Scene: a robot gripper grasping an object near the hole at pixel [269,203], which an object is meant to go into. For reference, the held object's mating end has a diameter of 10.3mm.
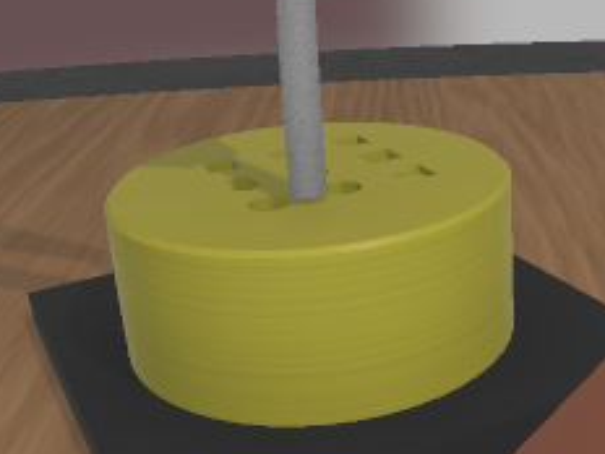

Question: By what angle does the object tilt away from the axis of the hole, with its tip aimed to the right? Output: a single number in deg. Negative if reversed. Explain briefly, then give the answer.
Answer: Tip at (308, 194)
30 mm back along its center line: (300, 83)
If it were straight, that would be at (300, 86)
The difference has a component of 0.7 px to the right
At about 3.76 px/mm, that's 0.7 / 3.76 = 0.2 mm
Its top leans asin(0.2 / 30) = 0° that way
So: 0
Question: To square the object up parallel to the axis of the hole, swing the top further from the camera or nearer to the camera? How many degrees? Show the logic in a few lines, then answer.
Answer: If it were straight, the object would be seen about 71° from end-on
It's seen about 80° from end-on
Its top leans 80 - 71 = 9° further from the camera, so its tip points nearer to the camera
So: Nearer, 9°
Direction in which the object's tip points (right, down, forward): [0.04, 0.98, 0.18]
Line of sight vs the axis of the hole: 71°
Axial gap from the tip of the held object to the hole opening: 1.5 mm
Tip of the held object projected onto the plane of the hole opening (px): (308, 199)
